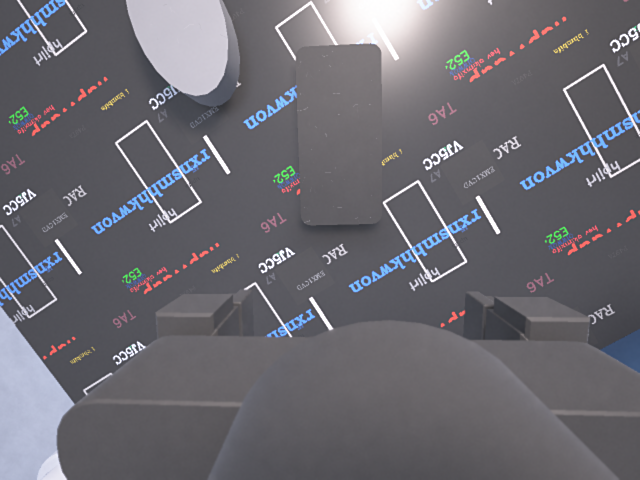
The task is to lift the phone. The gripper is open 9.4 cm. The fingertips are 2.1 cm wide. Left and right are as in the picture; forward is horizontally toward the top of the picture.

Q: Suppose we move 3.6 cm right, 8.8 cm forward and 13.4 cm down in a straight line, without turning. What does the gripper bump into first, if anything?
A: Nothing
